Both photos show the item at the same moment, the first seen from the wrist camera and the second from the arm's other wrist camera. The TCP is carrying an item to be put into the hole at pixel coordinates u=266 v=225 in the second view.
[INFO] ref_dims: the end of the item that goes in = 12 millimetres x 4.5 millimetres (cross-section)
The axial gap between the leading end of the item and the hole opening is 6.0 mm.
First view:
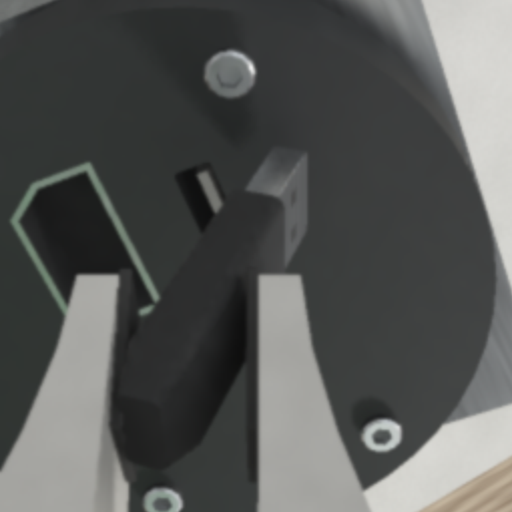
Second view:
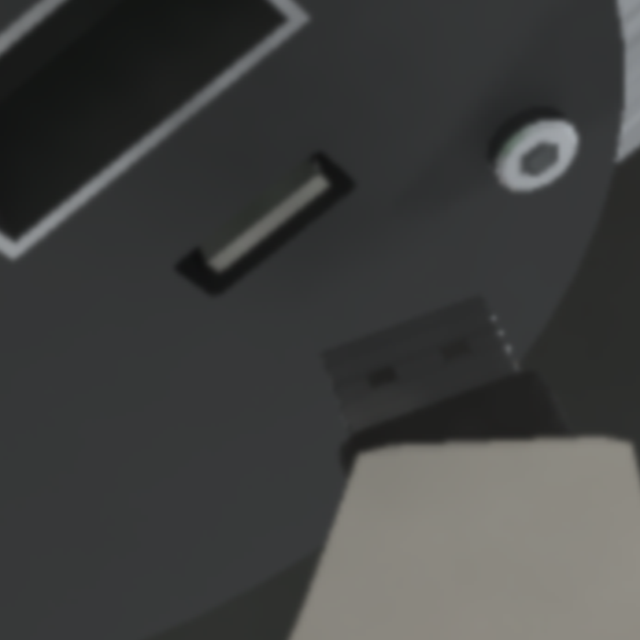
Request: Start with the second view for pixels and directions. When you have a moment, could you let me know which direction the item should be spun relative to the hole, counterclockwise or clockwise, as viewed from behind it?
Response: Counterclockwise
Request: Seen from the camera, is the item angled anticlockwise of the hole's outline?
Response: No
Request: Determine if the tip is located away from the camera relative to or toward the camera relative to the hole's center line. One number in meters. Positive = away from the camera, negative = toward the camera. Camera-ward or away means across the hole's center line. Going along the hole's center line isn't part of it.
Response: 0.0113
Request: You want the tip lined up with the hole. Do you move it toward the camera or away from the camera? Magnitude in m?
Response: Toward, 0.0113 m
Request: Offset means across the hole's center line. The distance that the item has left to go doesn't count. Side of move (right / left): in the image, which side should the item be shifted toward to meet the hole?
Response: Left
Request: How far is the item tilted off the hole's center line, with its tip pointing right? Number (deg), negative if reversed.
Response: 4
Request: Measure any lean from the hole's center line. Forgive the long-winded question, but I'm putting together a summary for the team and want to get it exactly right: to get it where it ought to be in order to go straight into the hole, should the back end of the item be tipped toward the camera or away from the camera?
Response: Away
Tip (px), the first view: x=290, y=188
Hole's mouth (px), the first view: x=209, y=208
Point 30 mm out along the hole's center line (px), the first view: x=202, y=329
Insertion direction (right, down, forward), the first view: [-0.01, -0.57, 0.82]
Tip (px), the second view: x=409, y=347
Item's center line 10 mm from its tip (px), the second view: x=442, y=423
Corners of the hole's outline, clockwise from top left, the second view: x=169, y=267, x=319, y=148, x=360, y=185, x=215, y=300
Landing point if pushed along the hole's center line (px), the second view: x=373, y=286
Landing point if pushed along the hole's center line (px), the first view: x=289, y=168
